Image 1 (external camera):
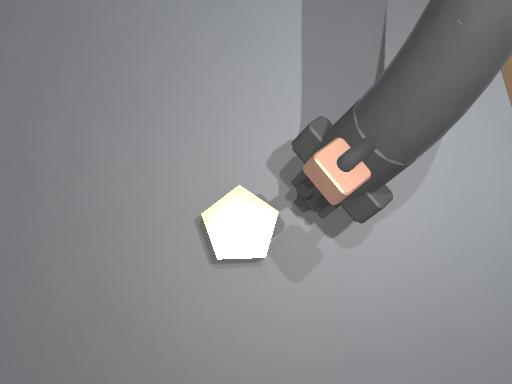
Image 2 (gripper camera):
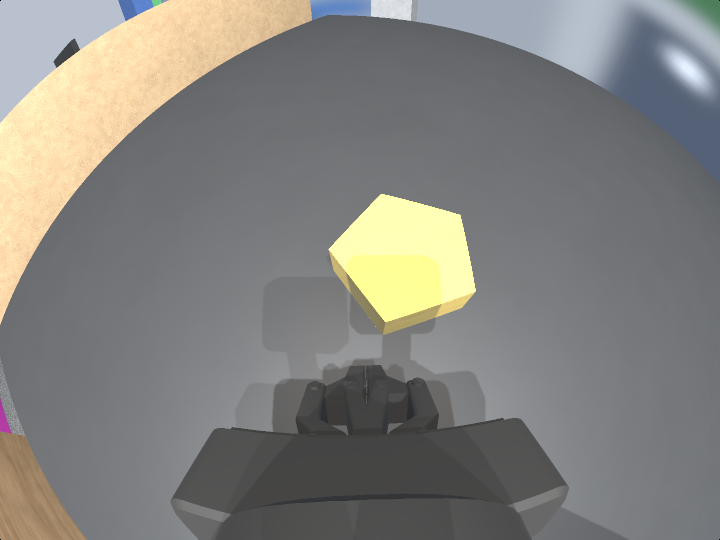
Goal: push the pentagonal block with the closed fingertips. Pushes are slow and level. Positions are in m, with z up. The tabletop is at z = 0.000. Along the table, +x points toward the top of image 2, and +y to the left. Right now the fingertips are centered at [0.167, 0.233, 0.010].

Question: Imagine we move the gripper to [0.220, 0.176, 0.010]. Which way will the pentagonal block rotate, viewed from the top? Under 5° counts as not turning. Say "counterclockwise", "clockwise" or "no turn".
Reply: counterclockwise

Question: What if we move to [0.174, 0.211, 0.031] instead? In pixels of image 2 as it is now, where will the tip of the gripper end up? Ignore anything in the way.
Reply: [417, 358]

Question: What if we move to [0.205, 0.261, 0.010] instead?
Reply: [313, 308]
